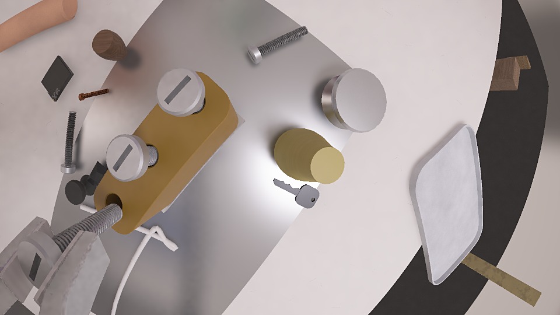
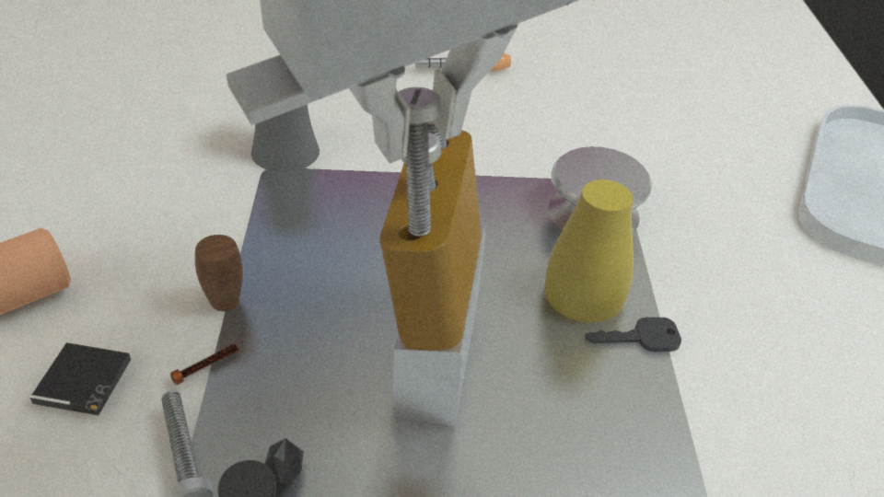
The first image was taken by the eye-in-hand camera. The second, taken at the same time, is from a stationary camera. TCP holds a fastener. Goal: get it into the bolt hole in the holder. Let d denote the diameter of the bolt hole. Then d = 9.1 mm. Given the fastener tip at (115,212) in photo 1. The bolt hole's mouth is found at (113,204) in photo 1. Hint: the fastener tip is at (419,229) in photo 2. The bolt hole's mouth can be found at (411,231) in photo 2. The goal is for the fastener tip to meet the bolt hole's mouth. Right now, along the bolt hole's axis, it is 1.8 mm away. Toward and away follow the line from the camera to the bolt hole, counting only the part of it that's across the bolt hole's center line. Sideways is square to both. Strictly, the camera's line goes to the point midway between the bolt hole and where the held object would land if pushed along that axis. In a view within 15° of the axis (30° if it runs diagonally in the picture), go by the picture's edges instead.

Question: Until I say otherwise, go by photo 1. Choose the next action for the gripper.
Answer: Tilt the fastener's tail end 3.0 degrees up in the image and 5.8 degrees away from the camera, pivoting on its tip. Move the fastener 3 mm up in the image. Then guide it straight in.
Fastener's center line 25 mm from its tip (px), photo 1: (85,232)
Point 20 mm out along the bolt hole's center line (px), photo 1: (85,216)
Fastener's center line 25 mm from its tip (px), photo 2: (417,169)
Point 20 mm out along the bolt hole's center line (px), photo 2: (404,186)
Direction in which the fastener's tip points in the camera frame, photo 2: [0.01, 0.80, 0.61]
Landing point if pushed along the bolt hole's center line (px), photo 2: (420,233)
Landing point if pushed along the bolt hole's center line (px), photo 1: (117,211)
